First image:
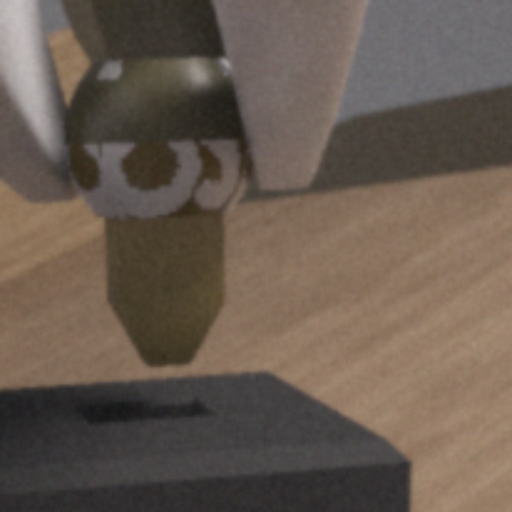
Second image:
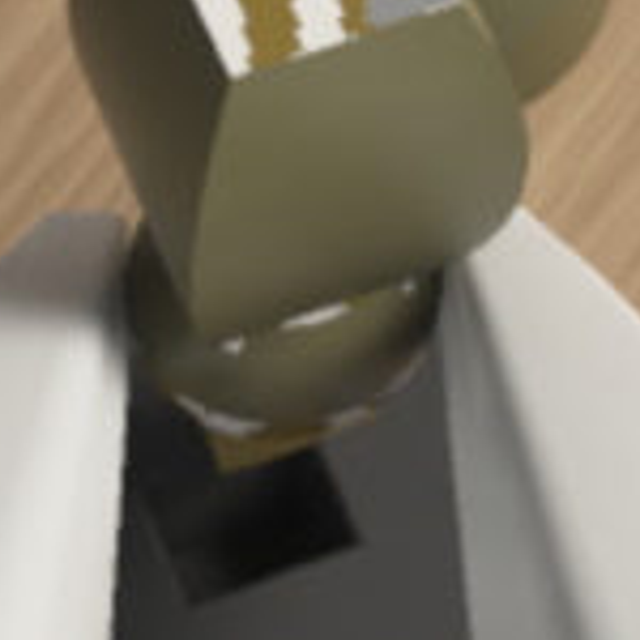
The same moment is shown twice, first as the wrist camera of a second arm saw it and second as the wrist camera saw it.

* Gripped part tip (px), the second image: (276, 434)
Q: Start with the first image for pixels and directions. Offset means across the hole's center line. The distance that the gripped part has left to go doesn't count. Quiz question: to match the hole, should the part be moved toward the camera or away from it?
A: Toward it
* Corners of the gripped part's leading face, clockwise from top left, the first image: (143, 363), (183, 360), (190, 364), (149, 367)
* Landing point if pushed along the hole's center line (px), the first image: (167, 402)
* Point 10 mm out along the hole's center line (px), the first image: (139, 299)
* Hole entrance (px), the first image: (143, 410)
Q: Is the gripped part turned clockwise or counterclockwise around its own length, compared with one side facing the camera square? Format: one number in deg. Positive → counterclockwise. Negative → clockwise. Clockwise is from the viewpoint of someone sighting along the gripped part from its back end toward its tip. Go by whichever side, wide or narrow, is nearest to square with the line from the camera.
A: 12
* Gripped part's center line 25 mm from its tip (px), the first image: (159, 78)
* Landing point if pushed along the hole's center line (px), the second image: (274, 457)
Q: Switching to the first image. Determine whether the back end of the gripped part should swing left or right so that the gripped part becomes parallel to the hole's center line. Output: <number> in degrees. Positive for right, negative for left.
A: 0
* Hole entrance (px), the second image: (248, 515)
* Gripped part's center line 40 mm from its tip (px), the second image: (294, 82)
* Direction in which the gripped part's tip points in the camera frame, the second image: [-0.05, 0.47, 0.88]
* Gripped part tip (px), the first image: (166, 363)
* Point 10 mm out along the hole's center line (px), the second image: (249, 451)
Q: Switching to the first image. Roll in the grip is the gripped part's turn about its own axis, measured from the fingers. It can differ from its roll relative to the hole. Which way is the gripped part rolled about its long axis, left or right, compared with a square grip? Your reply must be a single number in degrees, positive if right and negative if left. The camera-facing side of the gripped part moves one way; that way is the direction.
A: 21
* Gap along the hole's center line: 4 mm
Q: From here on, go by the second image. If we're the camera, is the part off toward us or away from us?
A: away from us
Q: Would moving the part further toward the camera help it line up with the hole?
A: Yes
